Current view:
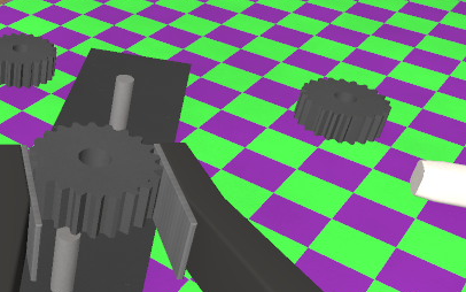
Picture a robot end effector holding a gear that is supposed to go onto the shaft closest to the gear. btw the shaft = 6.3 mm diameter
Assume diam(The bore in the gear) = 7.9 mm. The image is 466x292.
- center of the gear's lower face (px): (89, 195)
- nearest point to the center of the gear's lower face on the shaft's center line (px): (74, 184)
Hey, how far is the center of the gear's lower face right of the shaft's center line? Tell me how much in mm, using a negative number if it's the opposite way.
4
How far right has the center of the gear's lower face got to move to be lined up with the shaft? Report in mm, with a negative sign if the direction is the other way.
-4
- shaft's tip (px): (68, 233)
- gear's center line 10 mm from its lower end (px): (94, 162)
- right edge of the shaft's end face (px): (80, 234)
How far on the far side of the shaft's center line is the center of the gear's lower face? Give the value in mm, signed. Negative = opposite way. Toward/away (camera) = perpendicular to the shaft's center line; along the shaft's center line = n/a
-4
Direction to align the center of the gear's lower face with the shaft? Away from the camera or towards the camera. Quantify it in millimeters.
away, 4 mm
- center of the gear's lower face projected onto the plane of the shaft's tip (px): (82, 245)
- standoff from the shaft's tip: 16 mm
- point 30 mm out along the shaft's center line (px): (80, 139)
